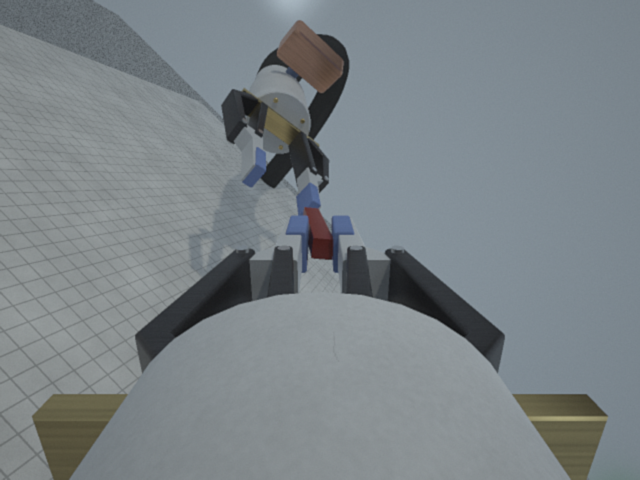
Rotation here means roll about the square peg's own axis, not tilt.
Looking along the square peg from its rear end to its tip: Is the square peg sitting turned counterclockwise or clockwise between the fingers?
clockwise

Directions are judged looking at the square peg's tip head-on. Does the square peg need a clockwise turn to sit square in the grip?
yes
